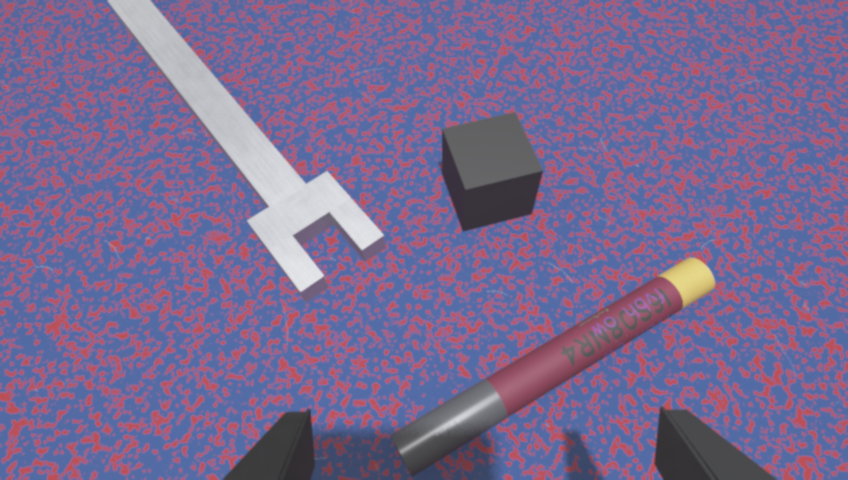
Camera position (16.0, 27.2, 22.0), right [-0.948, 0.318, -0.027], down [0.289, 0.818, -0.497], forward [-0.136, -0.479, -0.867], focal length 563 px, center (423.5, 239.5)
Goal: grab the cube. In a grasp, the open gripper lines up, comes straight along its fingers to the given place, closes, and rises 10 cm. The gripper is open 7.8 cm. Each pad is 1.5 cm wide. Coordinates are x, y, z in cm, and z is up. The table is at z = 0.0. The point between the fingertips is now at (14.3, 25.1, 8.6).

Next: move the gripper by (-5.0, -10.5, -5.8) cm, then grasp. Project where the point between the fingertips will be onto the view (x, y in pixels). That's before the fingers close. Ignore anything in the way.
(493, 176)

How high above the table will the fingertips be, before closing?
2.8 cm

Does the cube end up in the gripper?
Yes
